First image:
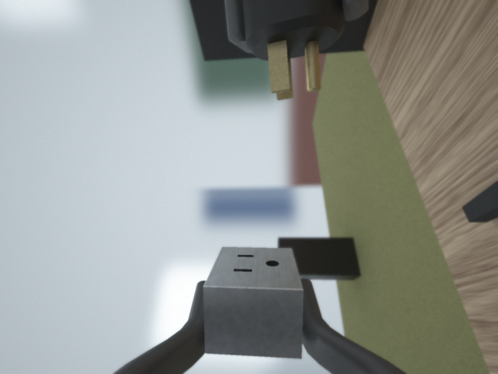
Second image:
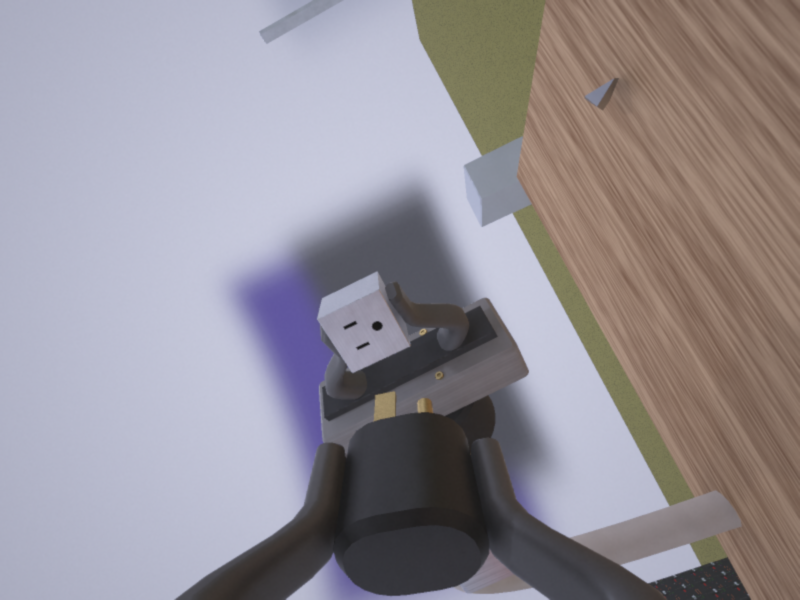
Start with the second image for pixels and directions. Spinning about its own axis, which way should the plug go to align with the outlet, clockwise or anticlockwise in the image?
It should go anticlockwise.

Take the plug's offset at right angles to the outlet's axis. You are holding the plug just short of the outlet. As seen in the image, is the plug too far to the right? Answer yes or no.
Yes

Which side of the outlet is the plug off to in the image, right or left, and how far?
Right, 13.0 mm

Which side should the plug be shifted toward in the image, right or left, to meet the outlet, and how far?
Left, 13.0 mm

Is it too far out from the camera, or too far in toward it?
Too far in toward the camera, 6.2 mm.

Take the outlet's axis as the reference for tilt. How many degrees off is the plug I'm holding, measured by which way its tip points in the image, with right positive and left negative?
5°

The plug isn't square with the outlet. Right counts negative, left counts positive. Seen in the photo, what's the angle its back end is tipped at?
5°

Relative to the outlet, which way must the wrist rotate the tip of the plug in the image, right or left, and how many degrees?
Left, 5 degrees

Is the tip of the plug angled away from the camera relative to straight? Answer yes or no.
no

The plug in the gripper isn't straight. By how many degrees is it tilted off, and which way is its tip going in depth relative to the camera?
2°, tip toward the camera
